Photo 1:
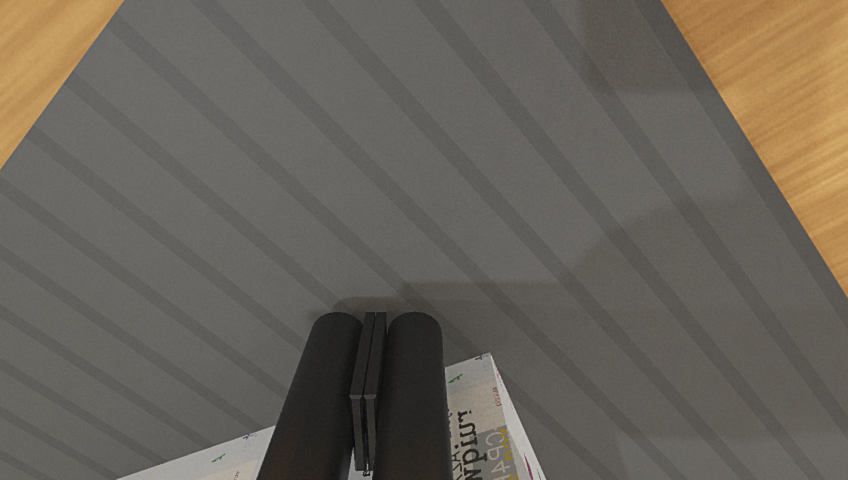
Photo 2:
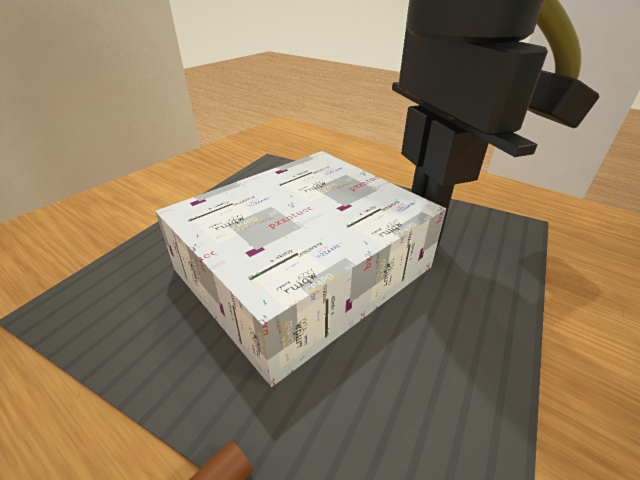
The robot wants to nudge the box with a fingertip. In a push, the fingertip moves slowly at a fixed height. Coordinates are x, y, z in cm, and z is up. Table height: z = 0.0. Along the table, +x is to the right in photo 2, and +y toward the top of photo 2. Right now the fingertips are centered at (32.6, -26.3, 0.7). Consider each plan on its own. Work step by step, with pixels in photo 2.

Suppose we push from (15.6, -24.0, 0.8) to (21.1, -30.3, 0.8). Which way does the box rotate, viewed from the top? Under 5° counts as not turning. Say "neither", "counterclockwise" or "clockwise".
Center of mass: (302, 240)
Path: (217, 218) to (274, 267)
Looking along the push, its line passes 2.1 cm right of the center of mass.
Pushing on the right turns it counterclockwise.
Answer: counterclockwise

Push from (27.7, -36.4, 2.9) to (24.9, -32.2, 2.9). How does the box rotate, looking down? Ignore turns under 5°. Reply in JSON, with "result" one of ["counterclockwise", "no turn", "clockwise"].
Center of mass: (302, 240)
Path: (380, 314) to (328, 262)
The line of the push goes through the center of mass.
That leaves almost no lever to turn it.
Answer: {"result": "no turn"}

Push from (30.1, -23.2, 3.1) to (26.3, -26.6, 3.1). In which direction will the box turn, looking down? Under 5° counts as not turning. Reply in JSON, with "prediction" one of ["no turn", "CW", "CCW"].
Center of mass: (302, 240)
Path: (388, 191) to (345, 213)
Looking along the push, its line passes 0.1 cm right of the center of mass.
That leaves almost no lever to turn it.
Answer: {"prediction": "no turn"}

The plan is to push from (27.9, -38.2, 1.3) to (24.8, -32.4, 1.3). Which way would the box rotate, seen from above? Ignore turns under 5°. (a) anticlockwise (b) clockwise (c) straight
Center of mass: (302, 240)
Path: (385, 360) to (325, 283)
The line of the push goes through the center of mass.
That leaves almost no lever to turn it.
Answer: c
